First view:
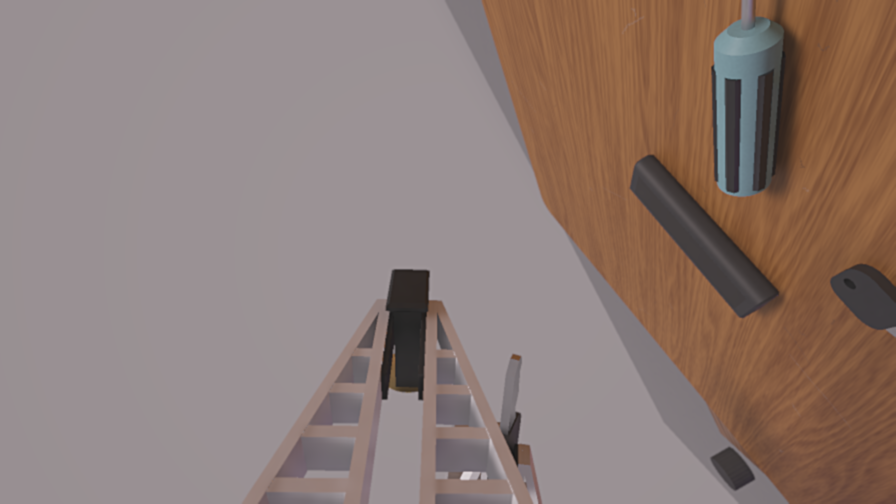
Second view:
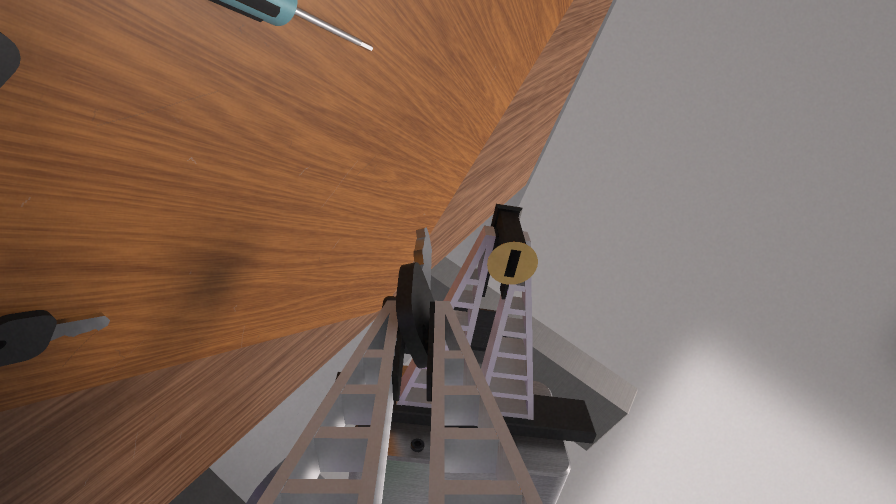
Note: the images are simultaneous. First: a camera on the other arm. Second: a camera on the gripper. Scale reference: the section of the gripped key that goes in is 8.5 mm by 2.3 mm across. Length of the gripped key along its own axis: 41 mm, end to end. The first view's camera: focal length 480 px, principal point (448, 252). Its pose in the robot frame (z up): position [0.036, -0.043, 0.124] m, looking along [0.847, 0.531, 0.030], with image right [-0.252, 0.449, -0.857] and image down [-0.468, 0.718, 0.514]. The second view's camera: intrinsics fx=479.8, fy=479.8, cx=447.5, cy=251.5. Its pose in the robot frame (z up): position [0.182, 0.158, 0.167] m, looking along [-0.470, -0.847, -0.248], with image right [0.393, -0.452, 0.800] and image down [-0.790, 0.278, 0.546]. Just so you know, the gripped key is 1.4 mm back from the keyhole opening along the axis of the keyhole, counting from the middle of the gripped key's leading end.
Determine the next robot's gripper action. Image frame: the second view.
Tilt the gripped key's rear end 8 deg nearer to the camera, pivoting on its leading end. Twist it 24 deg clockwise, as seen from its rear end. Shift the gripped key 23.9 mm to the right and 13.5 mm further from the camera. Then guide it straight in.
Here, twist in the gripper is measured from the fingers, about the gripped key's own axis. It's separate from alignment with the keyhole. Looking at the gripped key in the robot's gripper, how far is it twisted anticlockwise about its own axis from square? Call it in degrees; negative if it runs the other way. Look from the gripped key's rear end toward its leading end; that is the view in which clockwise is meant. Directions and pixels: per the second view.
15
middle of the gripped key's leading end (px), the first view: (515, 357)
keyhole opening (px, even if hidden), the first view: (409, 370)
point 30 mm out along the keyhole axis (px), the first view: (410, 455)
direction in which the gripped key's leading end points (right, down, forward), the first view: [0.06, -0.94, -0.34]
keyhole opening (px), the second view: (512, 263)
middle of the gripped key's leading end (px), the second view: (423, 231)
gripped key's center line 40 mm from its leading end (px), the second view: (416, 347)
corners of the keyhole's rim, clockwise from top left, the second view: (511, 249), (521, 250), (513, 277), (503, 276)
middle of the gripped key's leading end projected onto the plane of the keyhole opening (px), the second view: (423, 229)
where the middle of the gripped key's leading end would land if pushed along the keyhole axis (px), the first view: (516, 352)
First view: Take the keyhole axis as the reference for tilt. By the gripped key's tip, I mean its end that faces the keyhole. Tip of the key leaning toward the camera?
No
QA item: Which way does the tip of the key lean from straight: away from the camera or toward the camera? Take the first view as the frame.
The tip leans 8° away from the camera.
